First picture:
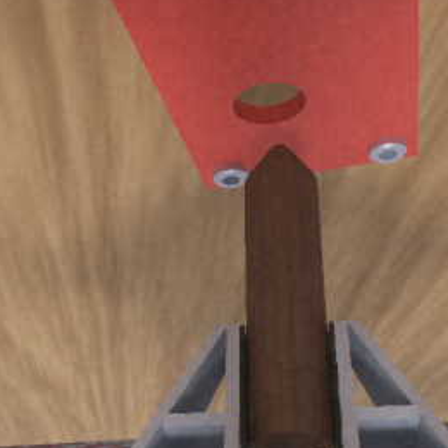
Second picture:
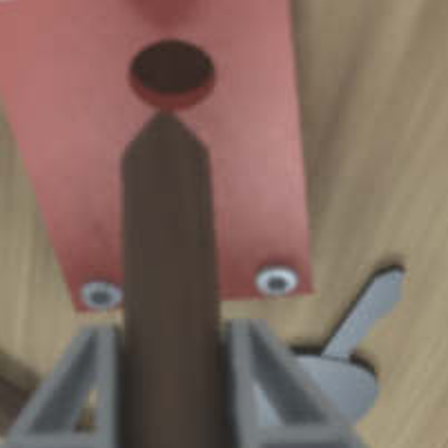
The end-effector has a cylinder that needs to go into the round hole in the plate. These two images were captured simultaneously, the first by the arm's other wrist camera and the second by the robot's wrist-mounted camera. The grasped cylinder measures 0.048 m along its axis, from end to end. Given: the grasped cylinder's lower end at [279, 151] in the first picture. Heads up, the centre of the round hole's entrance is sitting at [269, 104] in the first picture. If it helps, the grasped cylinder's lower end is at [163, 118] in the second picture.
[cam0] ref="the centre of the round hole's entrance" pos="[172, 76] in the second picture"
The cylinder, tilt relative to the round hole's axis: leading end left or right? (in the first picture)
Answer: Right

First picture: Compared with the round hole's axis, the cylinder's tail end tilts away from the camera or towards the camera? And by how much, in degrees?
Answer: Towards, 10.7 degrees

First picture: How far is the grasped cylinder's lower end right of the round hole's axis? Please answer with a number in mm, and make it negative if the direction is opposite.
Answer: 1

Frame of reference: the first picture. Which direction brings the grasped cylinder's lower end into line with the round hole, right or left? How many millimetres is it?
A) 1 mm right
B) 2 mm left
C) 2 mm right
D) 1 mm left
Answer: D
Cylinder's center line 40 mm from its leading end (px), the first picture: [289, 387]
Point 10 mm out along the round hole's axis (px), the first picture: [275, 159]
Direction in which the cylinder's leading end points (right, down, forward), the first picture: [-0.01, -0.86, 0.50]
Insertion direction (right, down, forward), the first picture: [-0.08, -0.94, 0.34]
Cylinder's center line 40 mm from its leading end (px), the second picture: [175, 410]
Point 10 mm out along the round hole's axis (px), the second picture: [169, 126]
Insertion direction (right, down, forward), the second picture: [0.06, -0.76, 0.65]
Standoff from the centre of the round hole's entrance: 9 mm
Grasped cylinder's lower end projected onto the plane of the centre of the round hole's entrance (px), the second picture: [165, 76]
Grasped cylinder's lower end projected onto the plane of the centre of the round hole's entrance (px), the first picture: [274, 103]
